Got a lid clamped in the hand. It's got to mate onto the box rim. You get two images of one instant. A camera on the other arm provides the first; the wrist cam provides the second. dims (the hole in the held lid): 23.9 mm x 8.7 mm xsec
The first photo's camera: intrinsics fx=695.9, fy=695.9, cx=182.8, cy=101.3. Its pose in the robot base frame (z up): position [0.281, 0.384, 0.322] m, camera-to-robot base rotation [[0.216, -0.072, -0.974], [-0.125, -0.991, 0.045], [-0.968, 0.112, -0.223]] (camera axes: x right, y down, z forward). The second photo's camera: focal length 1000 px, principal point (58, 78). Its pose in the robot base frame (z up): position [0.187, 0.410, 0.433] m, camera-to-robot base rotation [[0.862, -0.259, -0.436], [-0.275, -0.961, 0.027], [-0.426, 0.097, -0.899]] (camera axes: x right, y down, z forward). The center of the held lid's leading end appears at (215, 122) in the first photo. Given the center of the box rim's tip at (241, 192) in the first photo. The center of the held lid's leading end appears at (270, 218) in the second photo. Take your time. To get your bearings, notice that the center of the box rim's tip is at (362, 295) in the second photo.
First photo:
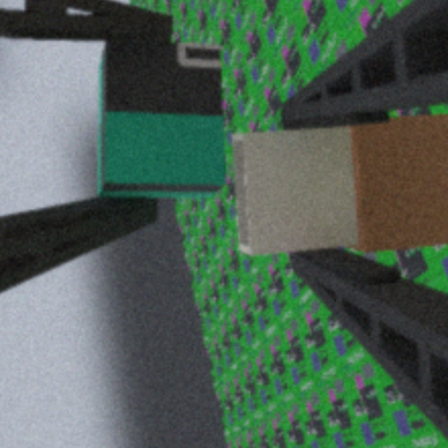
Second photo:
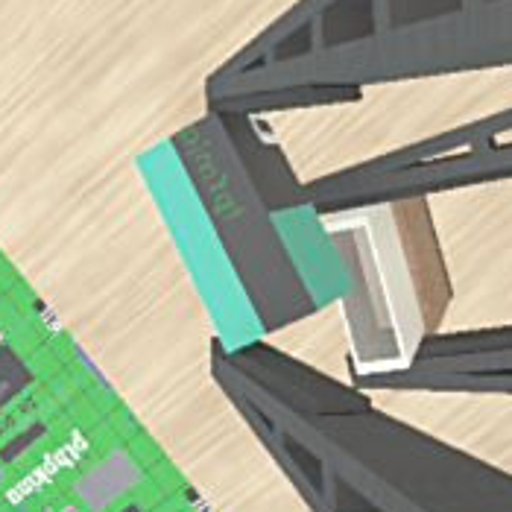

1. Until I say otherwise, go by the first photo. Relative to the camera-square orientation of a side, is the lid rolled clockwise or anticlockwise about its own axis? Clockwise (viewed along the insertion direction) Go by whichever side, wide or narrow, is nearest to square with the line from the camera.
Anticlockwise
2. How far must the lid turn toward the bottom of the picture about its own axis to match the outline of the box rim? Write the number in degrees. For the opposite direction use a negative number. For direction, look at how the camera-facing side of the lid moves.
+14
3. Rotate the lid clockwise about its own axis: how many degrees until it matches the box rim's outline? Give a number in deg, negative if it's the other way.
+14
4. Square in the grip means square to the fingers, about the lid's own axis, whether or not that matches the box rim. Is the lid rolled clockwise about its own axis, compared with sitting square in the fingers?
No
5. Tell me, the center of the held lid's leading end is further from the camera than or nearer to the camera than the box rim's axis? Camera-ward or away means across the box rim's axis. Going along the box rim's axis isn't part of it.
Further
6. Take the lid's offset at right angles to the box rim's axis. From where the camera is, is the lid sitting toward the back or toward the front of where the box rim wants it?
back
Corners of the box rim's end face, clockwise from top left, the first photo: (231, 134), (243, 133), (251, 255), (239, 250)
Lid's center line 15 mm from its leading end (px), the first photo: (142, 119)
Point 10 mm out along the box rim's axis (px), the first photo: (190, 196)
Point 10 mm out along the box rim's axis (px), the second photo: (349, 311)
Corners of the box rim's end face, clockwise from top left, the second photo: (317, 225), (366, 215), (408, 367), (358, 373)
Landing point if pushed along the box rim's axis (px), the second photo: (272, 216)
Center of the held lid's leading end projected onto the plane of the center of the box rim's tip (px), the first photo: (222, 122)
